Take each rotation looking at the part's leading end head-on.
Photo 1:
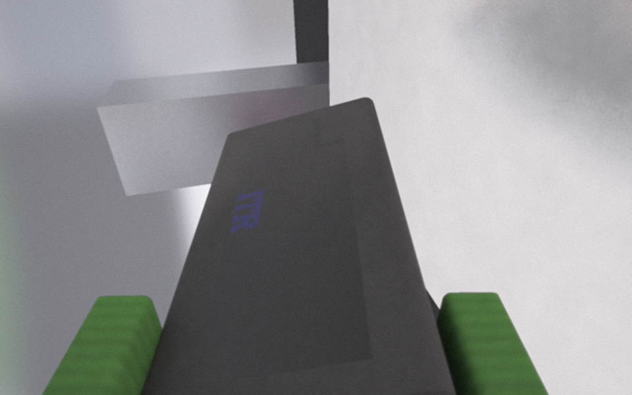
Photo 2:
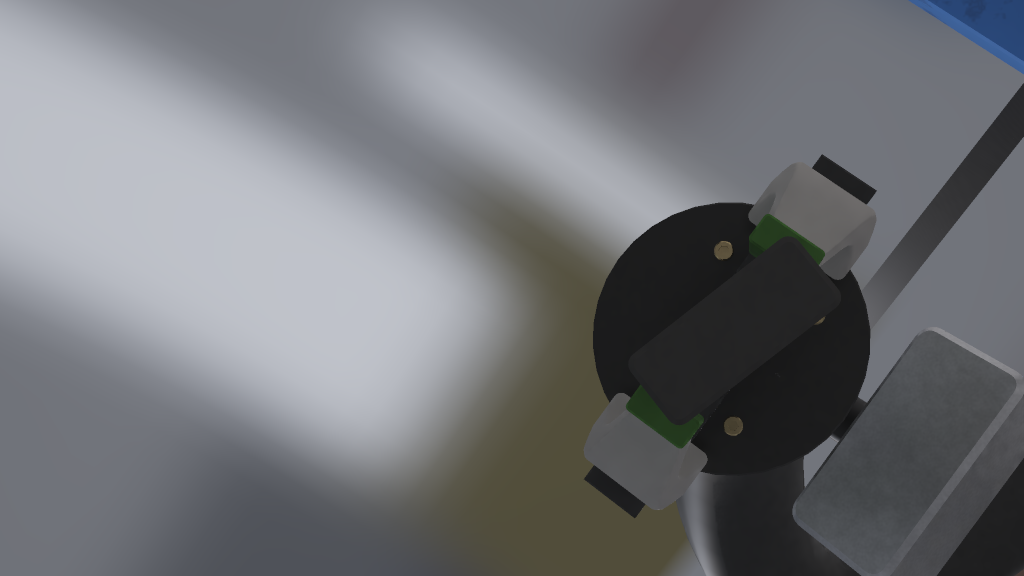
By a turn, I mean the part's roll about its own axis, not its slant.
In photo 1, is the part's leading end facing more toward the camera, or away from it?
Away
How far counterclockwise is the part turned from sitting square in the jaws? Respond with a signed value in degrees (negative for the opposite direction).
-16
